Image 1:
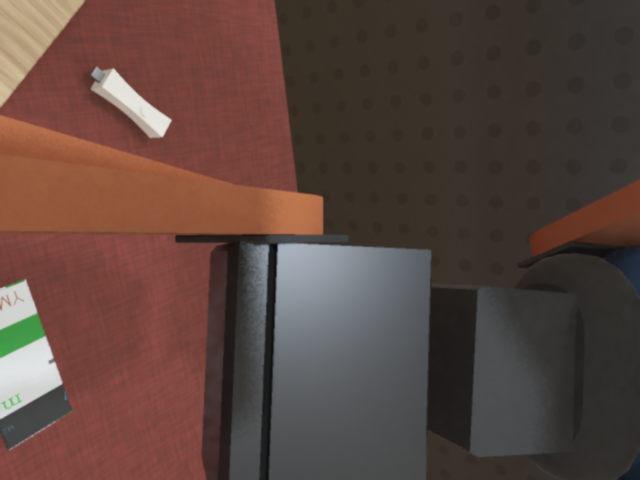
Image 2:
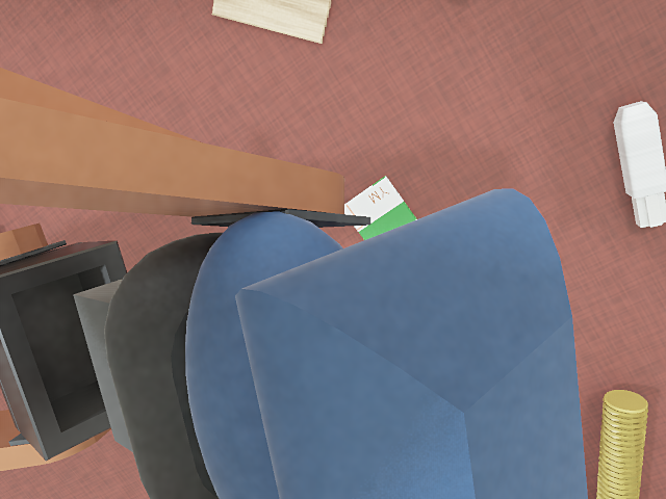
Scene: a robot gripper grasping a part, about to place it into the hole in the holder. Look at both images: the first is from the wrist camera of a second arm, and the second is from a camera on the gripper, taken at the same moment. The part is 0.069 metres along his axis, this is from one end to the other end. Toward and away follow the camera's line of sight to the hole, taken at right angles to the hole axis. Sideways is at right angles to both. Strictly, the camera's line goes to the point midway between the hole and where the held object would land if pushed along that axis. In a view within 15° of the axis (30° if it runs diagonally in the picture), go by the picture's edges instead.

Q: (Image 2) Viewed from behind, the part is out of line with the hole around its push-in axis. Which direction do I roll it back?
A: Counterclockwise

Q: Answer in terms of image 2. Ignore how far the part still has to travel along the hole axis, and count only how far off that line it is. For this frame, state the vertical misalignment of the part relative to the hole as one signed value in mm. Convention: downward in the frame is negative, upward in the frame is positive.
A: +2.5 mm

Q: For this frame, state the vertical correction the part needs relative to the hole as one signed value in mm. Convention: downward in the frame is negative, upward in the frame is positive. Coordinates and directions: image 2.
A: -2.5 mm

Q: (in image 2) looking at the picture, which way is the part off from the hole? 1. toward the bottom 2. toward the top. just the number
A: 2

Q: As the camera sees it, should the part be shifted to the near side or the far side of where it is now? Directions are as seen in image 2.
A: the near side

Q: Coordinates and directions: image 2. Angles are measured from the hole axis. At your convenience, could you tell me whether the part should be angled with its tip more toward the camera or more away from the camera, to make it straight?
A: Away

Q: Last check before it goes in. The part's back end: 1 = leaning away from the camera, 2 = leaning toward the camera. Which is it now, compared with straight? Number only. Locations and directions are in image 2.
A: 1

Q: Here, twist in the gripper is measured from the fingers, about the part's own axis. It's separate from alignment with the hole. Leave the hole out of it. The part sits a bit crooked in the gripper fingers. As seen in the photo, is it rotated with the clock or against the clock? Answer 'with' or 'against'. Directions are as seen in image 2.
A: against

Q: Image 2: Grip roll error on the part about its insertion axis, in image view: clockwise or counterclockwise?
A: counterclockwise
